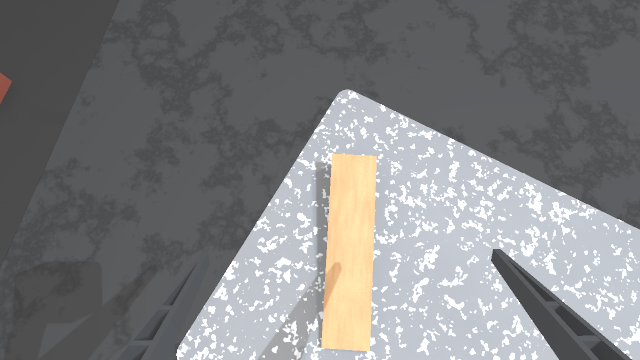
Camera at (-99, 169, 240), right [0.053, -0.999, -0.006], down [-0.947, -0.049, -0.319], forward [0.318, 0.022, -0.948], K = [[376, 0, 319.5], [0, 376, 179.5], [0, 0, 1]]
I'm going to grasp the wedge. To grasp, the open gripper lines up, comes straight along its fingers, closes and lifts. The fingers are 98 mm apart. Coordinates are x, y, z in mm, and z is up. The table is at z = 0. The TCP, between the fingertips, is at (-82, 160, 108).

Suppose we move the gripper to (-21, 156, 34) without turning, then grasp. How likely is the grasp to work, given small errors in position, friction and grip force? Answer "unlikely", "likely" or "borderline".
unlikely

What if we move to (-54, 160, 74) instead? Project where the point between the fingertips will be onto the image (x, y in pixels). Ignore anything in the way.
(346, 203)

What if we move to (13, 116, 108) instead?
(460, 35)

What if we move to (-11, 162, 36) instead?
(341, 149)

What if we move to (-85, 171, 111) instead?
(317, 263)

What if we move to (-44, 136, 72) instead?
(398, 188)

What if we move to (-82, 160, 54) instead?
(342, 270)

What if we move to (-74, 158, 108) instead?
(357, 233)

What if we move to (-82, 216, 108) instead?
(188, 247)
